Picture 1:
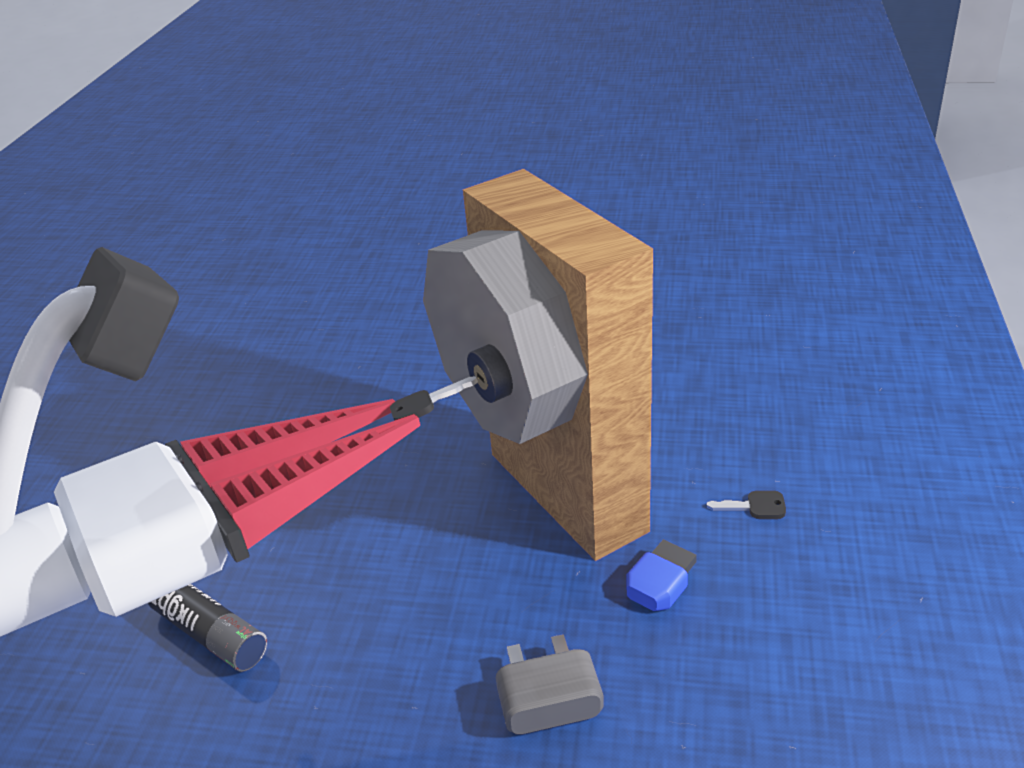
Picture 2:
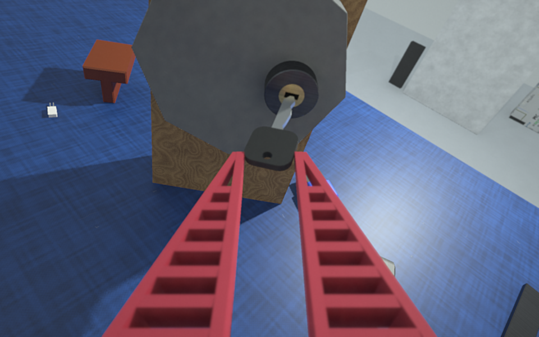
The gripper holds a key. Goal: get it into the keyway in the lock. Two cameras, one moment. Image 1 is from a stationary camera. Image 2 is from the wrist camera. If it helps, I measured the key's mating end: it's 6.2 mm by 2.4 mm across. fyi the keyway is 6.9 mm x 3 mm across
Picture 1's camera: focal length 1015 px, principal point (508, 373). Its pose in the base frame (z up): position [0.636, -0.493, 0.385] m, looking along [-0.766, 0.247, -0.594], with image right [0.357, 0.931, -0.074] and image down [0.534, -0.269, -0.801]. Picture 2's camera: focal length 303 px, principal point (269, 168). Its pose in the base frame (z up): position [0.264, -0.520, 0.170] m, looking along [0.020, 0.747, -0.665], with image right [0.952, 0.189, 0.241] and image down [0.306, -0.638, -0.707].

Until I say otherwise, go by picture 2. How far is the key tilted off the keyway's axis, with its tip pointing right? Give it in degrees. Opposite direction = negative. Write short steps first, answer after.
Tip at (291, 98)
30 mm back along its center line: (273, 142)
If it were straight, that would be at (295, 137)
The difference has a component of 22.5 px left
At about 2.46 px/mm, that's 22.5 / 2.46 = 9.1 mm
Its back end leans asin(9.1 / 30) = 18° that way, so its tip points right
Answer: 18
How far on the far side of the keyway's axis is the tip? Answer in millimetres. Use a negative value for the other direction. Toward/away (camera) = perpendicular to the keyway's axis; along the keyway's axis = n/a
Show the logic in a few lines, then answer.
Picture 2: tip at (291, 98), keyway at (291, 96)
Picture 1: tip at (476, 379), keyway at (480, 377)
Let g be the gap along the axis, d the offset away from picture 2's camera, and s the offset to the right in picture 2
s ≈ 0.0 mm
In picture 2 it looks 1.1 mm out along the axis: 0.5 g + 0.87 d = 1.1
In picture 1 it looks 2.0 mm out along the axis: 0.93 g + 0.11 d - 0.34 s = 2.0
Solving: g = 2.1 mm, d = 0.0 mm
Answer: 0.0
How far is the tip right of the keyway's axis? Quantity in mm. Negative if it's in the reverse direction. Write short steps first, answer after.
Tip at (291, 98), keyway at (291, 96)
Gap along the axis ≈ 2.1 mm
Pushed straight in, it lands at (291, 96)
Its miss has a component of 0.0 px right
Scale that way ≈ 2.11 px/mm
Offset = 0.0 / 2.11 = 0.0 mm
Answer: 0.0
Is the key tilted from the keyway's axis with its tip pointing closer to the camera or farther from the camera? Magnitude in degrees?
closer, 6 degrees
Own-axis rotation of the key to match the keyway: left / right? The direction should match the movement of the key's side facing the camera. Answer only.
right
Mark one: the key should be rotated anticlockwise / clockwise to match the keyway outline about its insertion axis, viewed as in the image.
clockwise
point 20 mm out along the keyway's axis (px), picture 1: (443, 393)
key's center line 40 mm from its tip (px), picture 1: (398, 412)
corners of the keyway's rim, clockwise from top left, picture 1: (476, 371), (484, 378), (484, 383), (477, 376)
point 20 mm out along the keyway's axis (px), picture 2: (293, 119)
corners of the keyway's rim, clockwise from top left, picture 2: (285, 91), (299, 94), (297, 100), (283, 97)
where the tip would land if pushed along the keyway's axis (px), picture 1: (480, 377)
